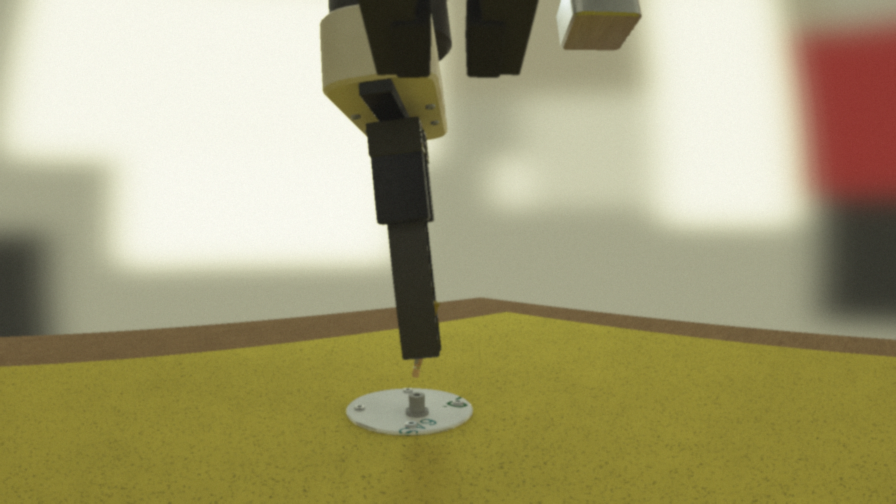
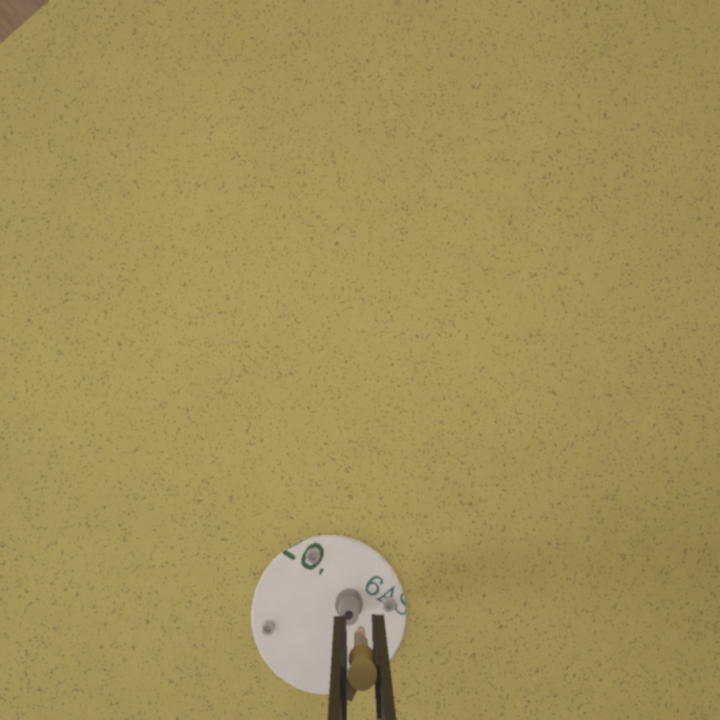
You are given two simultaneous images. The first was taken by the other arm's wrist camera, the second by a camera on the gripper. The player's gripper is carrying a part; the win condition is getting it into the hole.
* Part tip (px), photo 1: [415, 376]
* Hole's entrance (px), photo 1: [416, 394]
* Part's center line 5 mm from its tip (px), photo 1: [416, 368]
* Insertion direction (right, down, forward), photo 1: [0.00, 1.00, 0.02]
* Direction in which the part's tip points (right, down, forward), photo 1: [-0.22, 0.98, 0.03]
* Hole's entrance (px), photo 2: [348, 615]
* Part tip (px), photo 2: [360, 630]
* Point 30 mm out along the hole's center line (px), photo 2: [348, 658]
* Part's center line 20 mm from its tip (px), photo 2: [361, 648]
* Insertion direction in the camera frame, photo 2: [-0.02, 0.05, 1.00]
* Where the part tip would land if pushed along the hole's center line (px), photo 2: [360, 615]
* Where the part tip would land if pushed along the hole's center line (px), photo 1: [415, 397]
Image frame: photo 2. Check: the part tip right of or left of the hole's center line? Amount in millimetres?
4.9 mm right
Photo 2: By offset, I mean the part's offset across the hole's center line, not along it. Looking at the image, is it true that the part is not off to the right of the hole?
No
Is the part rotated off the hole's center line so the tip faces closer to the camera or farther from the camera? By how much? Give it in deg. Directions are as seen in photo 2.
13° farther
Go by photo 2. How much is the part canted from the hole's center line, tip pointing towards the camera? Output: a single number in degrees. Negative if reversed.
-13
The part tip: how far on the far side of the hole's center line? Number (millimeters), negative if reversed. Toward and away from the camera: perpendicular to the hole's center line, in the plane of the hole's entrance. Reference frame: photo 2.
0.2
